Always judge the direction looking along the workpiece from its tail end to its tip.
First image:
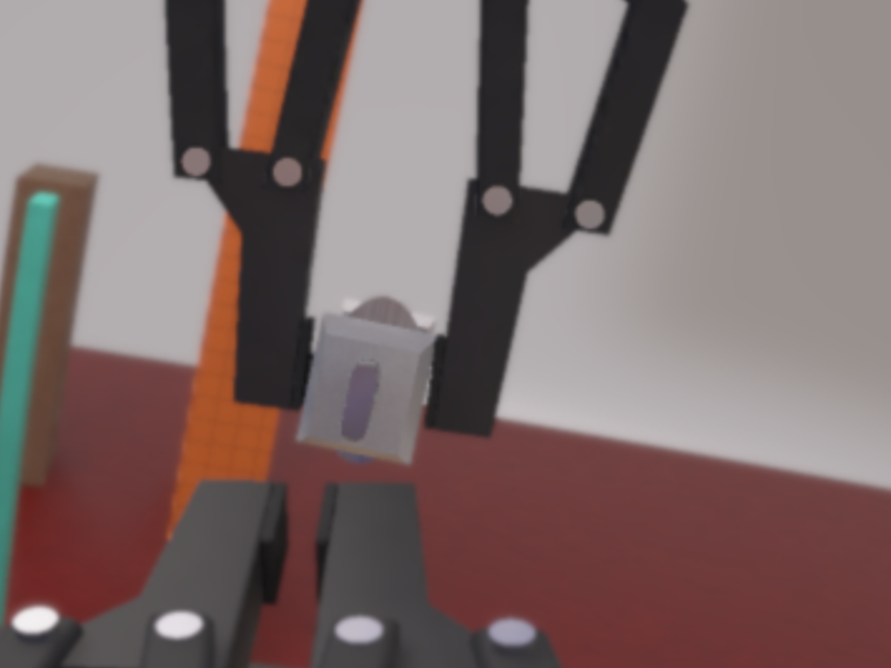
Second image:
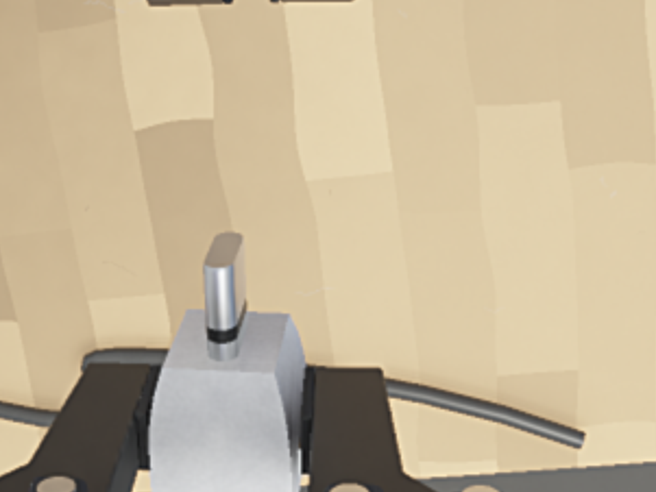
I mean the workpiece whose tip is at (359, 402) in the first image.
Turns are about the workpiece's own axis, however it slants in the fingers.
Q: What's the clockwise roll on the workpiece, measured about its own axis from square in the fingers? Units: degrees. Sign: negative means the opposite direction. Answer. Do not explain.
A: -4.1

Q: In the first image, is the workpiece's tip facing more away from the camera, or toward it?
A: Toward
